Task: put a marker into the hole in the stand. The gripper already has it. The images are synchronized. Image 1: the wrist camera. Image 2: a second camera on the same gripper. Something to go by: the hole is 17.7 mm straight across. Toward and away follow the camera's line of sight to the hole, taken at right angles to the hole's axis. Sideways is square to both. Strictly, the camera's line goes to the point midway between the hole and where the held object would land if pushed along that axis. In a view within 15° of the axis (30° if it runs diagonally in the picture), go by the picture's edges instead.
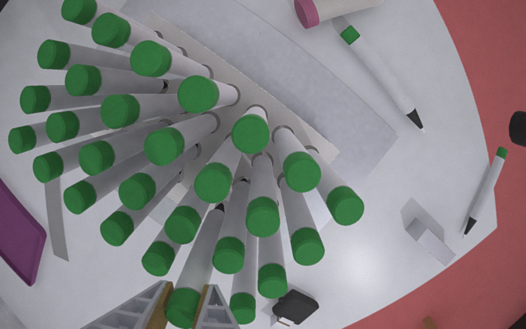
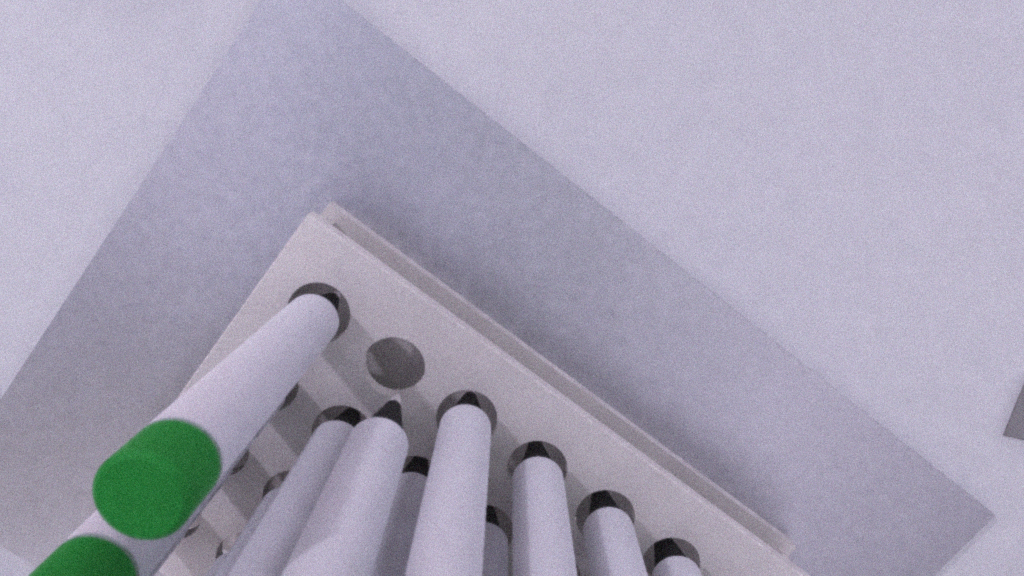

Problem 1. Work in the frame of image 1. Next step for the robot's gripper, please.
Shift the marker 3.7 mm right and 7.2 mm away from the camera. Then push it straight in.
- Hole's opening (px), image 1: (224, 209)
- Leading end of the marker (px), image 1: (222, 202)
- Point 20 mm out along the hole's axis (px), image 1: (221, 220)
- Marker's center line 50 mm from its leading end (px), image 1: (211, 231)
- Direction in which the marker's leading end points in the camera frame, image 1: [0.00, -0.24, 0.97]
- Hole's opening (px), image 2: (393, 366)
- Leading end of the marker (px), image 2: (397, 396)
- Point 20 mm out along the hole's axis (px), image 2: (382, 392)
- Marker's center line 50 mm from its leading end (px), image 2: (363, 483)
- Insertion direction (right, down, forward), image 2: [0.00, -0.23, 0.97]
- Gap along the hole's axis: 2.3 mm
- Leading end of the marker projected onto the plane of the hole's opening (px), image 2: (398, 393)
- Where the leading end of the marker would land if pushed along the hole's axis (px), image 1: (222, 200)
